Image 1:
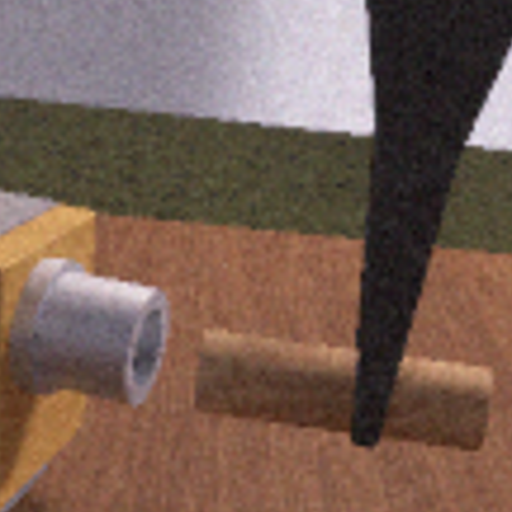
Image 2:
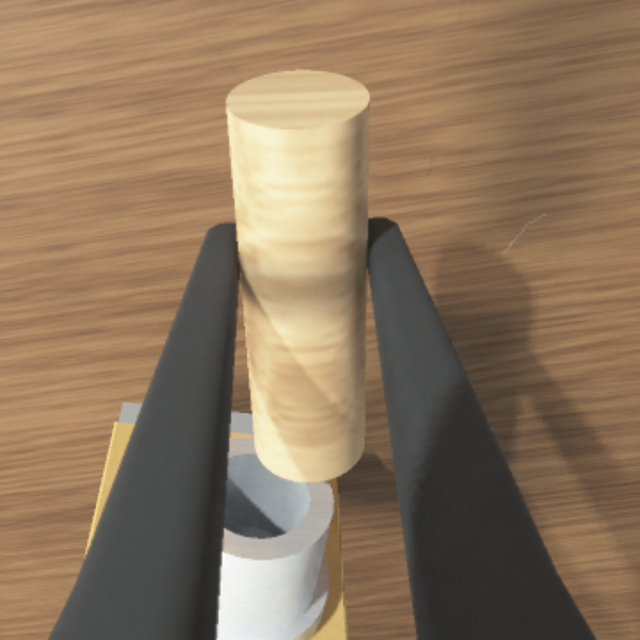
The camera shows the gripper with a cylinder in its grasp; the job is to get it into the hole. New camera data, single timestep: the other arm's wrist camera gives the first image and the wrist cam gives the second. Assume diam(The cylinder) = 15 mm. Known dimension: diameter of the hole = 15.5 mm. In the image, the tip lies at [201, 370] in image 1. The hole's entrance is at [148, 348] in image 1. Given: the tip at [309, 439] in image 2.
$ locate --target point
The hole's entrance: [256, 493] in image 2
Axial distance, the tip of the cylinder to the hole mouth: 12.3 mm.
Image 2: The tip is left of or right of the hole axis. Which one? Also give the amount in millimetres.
6.0 mm right
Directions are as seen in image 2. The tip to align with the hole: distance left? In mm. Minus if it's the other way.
6.0
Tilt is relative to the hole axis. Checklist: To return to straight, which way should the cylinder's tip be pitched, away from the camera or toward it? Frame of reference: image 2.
The tip should be pitched 2° toward the camera.
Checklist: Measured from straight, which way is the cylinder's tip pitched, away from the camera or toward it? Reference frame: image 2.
The tip is pitched 2° away from the camera.
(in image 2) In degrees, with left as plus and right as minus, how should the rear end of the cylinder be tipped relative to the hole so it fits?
-9°
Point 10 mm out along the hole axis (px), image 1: [198, 359]
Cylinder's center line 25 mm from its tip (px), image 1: [339, 390]
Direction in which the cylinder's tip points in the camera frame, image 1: [-0.99, -0.14, 0.07]
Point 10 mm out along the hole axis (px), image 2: [264, 444]
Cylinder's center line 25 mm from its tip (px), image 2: [304, 292]
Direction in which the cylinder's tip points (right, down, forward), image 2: [0.04, 0.83, 0.55]
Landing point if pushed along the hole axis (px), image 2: [297, 500]
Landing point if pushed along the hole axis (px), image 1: [137, 356]
